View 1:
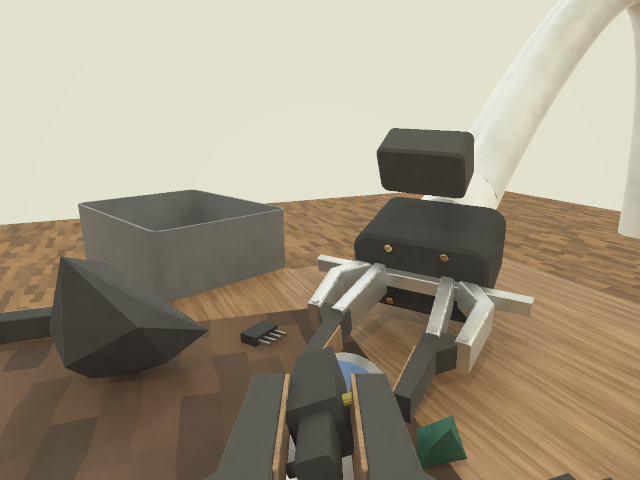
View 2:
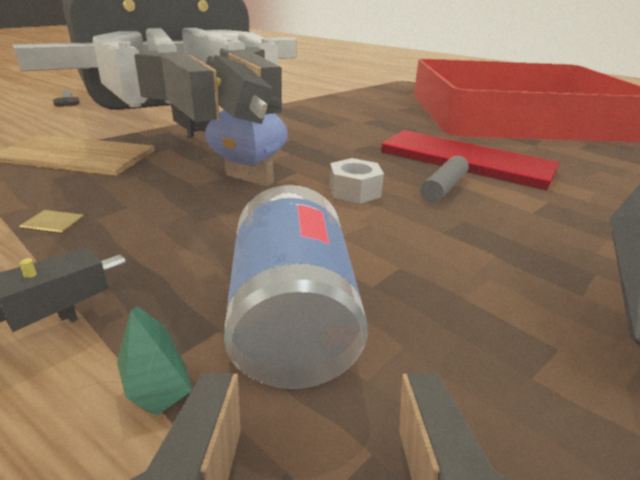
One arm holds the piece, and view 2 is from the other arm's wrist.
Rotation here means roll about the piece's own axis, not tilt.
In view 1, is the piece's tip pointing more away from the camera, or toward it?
away
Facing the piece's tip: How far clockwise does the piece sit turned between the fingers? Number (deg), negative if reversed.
19
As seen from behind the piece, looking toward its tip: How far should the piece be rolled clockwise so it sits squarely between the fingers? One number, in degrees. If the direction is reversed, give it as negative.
19
